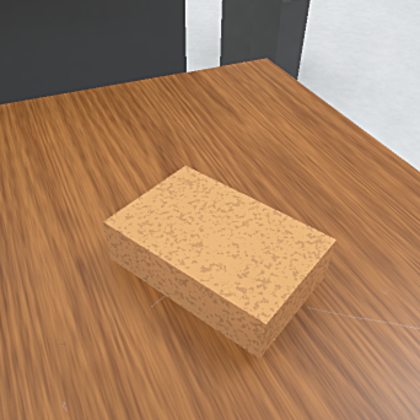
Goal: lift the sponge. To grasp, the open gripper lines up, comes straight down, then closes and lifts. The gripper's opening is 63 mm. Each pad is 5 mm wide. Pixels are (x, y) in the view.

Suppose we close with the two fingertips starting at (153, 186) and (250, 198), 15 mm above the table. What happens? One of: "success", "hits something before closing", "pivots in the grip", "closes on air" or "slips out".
slips out
